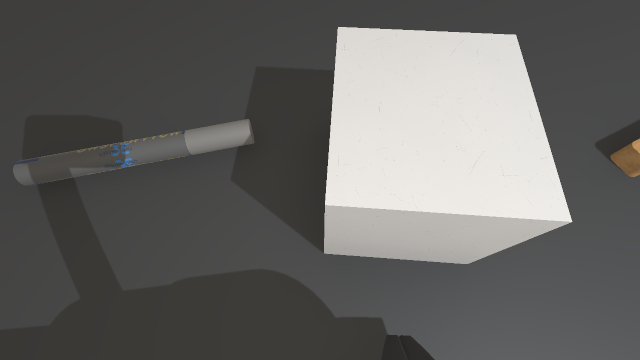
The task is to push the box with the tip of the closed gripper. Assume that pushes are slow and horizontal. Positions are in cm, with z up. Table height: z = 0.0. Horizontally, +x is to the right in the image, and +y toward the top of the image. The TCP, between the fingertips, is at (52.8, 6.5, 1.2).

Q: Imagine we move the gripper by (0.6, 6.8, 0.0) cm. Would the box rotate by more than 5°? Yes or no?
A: No
